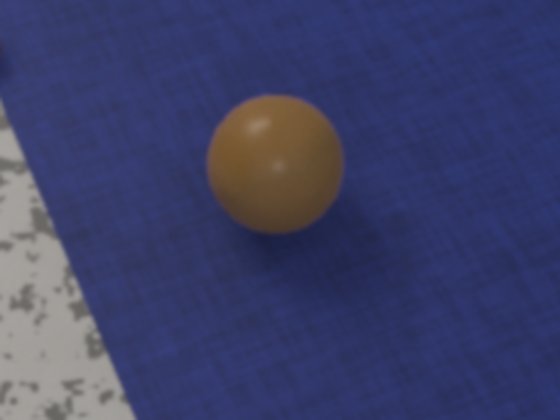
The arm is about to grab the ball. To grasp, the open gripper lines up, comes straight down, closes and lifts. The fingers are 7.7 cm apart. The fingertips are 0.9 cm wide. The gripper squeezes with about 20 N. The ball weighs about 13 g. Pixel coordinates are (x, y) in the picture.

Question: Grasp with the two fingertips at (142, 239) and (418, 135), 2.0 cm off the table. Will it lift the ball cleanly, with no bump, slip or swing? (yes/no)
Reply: yes
